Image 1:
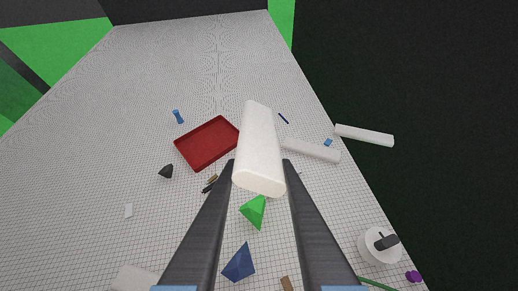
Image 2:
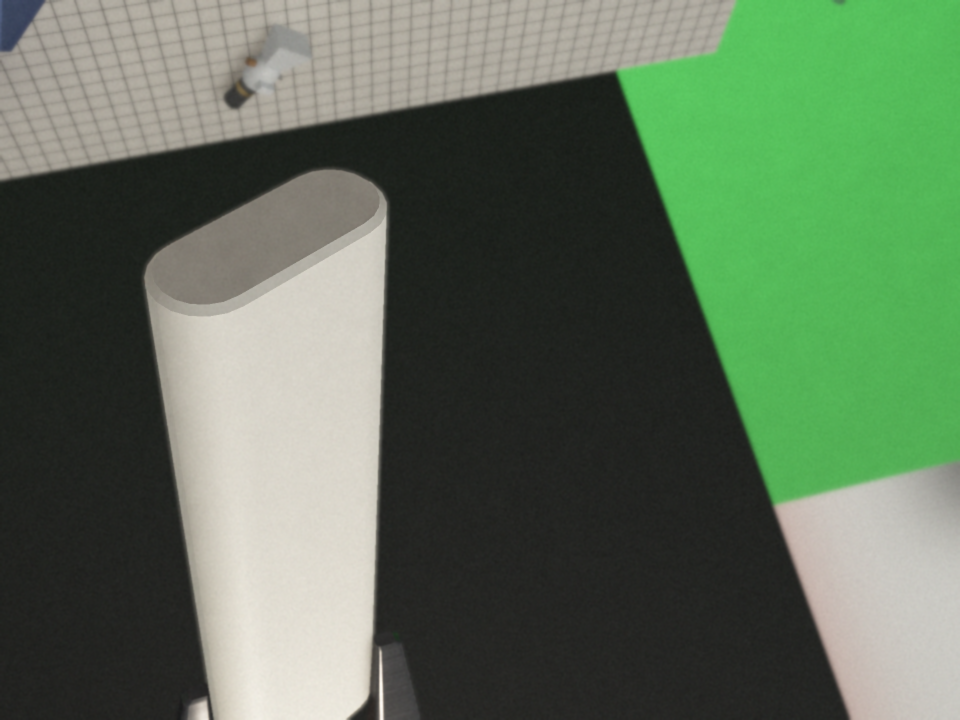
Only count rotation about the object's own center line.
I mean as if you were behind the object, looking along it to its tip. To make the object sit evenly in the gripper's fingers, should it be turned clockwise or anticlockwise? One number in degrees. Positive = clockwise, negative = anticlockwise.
-25.2
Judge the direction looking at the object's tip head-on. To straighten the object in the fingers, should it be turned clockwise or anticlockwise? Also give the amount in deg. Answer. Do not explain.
25.2° clockwise
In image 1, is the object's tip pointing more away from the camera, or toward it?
Away
